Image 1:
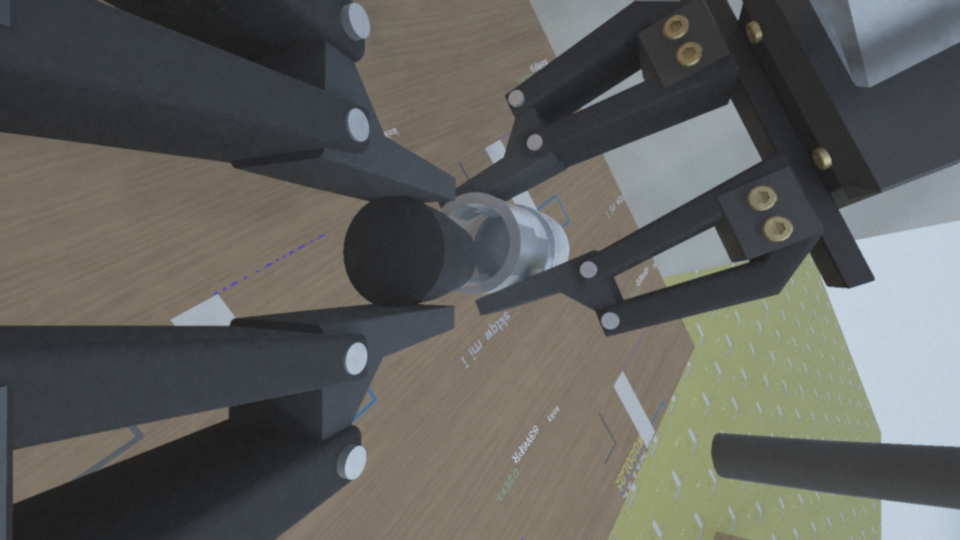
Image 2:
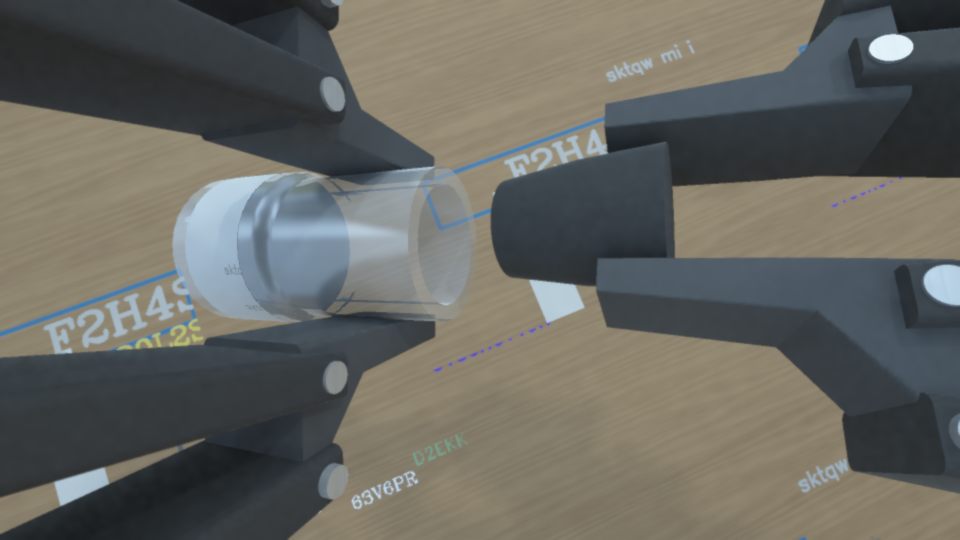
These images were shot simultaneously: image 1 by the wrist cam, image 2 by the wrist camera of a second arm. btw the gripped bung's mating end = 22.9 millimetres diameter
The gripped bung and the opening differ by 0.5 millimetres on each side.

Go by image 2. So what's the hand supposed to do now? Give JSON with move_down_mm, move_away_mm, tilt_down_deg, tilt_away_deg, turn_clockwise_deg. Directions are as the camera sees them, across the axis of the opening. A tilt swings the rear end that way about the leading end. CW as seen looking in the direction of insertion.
{"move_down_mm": 2.7, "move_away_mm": -4.7, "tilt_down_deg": 2, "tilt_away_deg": 6, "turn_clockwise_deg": 0}
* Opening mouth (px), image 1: (472, 243)
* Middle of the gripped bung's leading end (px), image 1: (444, 257)
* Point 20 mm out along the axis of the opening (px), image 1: (439, 238)
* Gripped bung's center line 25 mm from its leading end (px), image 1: (400, 252)
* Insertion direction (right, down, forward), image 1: [0.40, 0.00, 0.92]
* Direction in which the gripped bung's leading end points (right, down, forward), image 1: [0.31, 0.01, 0.95]
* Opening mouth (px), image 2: (447, 244)
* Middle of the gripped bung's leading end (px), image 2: (511, 229)
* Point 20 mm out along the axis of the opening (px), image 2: (547, 242)
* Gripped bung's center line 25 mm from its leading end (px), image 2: (646, 218)
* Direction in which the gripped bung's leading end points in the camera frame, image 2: [-0.89, 0.03, 0.45]
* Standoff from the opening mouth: 12 mm
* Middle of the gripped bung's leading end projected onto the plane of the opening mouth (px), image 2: (457, 231)
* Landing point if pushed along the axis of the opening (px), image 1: (463, 258)
